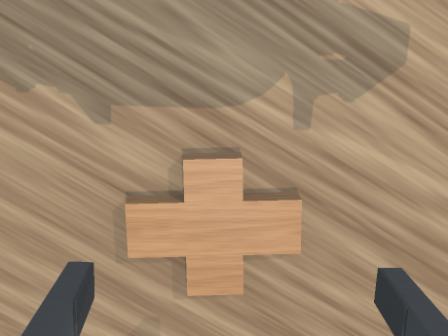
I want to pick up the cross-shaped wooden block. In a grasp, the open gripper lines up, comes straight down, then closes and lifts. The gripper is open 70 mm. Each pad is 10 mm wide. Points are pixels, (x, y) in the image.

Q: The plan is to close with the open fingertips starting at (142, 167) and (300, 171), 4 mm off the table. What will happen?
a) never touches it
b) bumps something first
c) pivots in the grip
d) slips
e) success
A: e
